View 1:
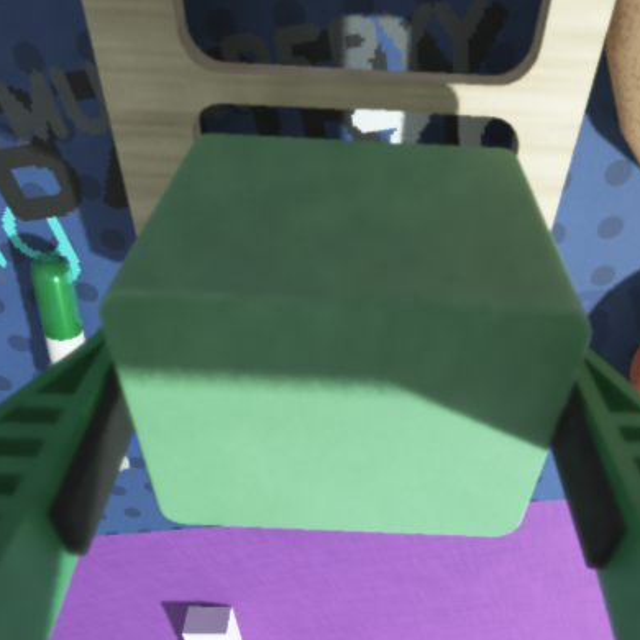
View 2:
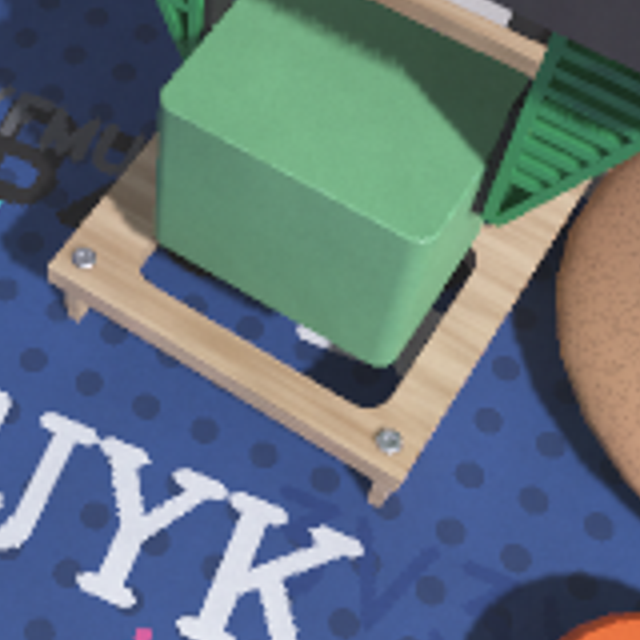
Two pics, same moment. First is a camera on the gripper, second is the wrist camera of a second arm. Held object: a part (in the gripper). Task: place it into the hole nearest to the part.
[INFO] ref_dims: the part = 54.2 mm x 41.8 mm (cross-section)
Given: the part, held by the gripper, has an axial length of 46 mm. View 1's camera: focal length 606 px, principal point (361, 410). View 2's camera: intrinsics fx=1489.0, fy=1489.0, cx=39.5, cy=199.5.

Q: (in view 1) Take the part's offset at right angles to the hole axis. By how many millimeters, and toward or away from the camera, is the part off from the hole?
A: 1.2 mm toward the camera.
